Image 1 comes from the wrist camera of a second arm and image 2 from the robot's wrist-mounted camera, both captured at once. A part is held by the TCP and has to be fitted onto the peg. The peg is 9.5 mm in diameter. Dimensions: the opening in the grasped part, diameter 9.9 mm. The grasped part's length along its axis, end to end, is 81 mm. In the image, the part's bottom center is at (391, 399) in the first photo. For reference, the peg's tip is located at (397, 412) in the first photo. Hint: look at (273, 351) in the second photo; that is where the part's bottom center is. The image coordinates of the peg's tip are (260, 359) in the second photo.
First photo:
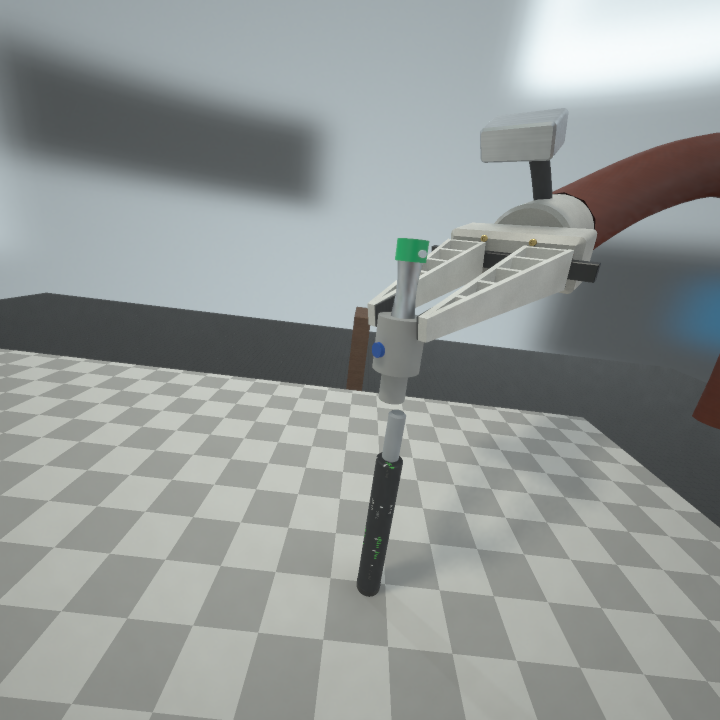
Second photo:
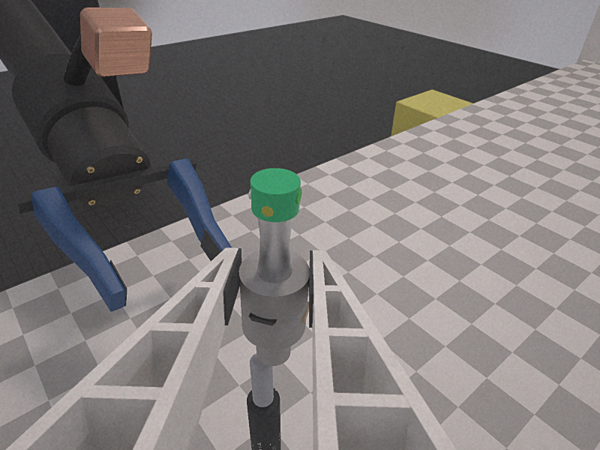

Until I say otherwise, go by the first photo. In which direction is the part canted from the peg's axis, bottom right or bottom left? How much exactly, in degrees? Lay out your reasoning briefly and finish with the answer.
Bottom at (391, 399)
50 mm back along its center line: (404, 306)
If it were straight, that would be at (406, 307)
The difference has a component of 2.3 px left
At about 2.05 px/mm, that's 2.3 / 2.05 = 1.1 mm
Its top leans asin(1.1 / 50) = 1° that way, so its bottom points right
Answer: right, 1°
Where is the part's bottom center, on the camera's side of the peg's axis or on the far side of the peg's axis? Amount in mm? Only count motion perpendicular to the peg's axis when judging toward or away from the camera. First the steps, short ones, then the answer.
The first photo: bottom at (391, 399), peg at (397, 412)
The second photo: bottom at (273, 351), peg at (260, 359)
Let g be the gap along the axis, d the offset away from the first photo's camera, and s the offset to the right in the first photo
s ≈ -4.5 mm
In the first photo it looks 6.4 mm out along the axis: 0.89 g + 0.45 d + 0.01 s = 6.4
In the second photo it looks 2.6 mm out along the axis: 0.59 g - 0.74 d - 0.33 s = 2.6
Solving: g = 5.7 mm, d = 3.0 mm
Answer: far side, 3.0 mm
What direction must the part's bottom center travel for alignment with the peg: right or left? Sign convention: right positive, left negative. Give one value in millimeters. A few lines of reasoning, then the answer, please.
Bottom at (391, 399), peg at (397, 412)
Gap along the axis ≈ 5.7 mm
Pushed straight on, it lands at (389, 408)
Its miss has a component of 8.5 px left
Scale that way ≈ 1.87 px/mm
Offset = 8.5 / 1.87 = 4.5 mm
Answer: 4.5
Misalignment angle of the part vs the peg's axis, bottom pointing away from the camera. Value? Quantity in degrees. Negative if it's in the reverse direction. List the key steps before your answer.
If it were straight, the part would be seen about 65° from end-on
It's seen about 66° from end-on
Its top leans 66 - 65 = 1° away from the camera, so its bottom points towards the camera
Answer: -1
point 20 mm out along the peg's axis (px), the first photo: (403, 378)
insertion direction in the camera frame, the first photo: [-0.12, 0.94, 0.33]
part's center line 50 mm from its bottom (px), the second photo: (274, 259)
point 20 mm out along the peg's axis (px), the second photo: (258, 327)
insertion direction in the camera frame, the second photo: [-0.02, 0.80, 0.60]
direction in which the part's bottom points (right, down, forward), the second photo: [-0.04, 0.80, 0.60]
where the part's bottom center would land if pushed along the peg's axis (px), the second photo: (273, 360)
